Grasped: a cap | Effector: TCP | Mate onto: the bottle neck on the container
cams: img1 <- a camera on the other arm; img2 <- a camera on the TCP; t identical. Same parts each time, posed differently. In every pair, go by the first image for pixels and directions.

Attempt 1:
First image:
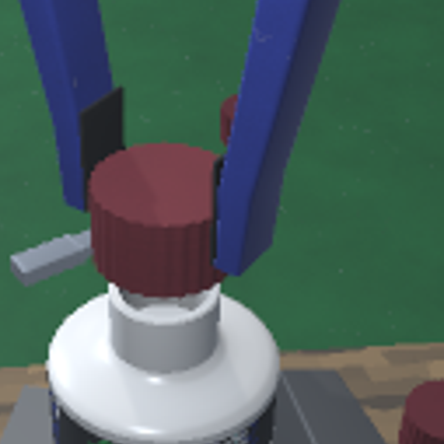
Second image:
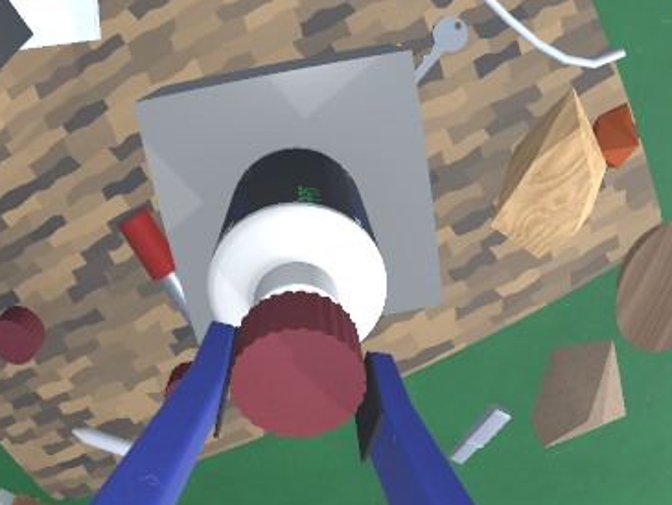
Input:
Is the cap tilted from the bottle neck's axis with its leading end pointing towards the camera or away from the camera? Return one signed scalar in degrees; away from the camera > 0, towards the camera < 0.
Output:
0

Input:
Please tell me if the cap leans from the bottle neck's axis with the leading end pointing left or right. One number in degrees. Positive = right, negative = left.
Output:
0

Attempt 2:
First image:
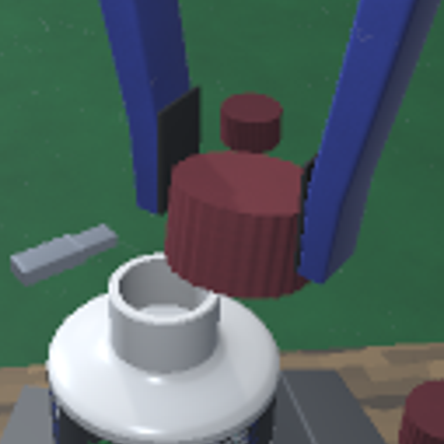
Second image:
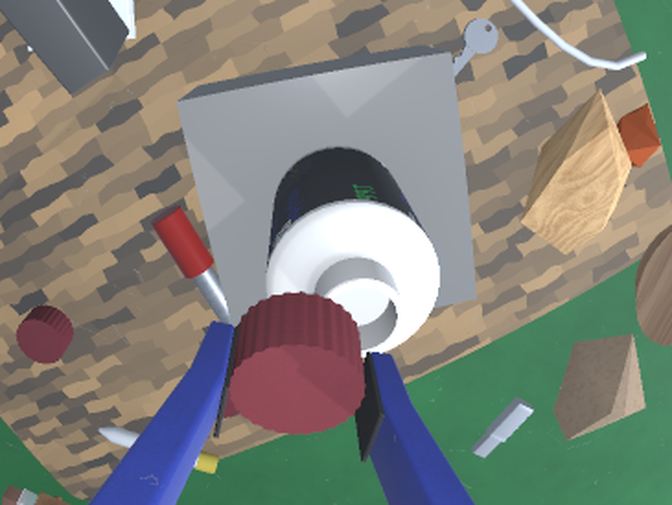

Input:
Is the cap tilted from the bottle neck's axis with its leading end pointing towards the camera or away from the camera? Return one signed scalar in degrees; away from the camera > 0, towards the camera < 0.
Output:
-10

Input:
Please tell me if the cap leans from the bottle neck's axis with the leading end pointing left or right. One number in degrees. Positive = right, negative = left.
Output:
-5

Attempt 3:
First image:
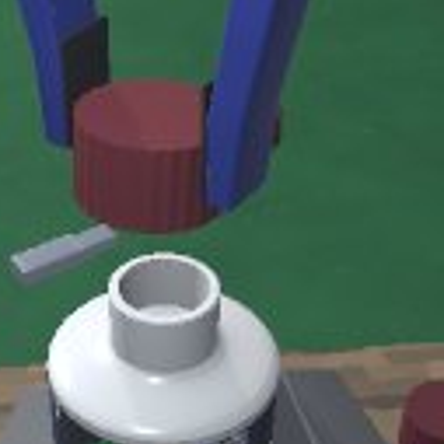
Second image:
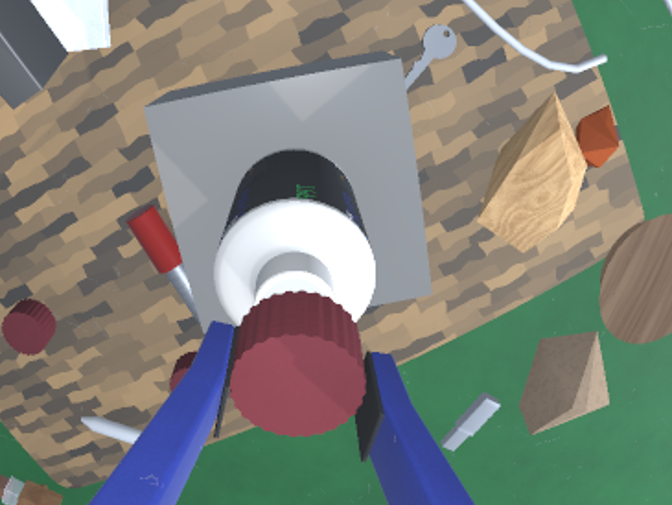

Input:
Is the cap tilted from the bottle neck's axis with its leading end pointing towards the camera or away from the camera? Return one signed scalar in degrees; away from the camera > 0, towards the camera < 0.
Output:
-3

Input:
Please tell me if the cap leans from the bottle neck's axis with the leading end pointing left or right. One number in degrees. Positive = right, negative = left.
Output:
-3
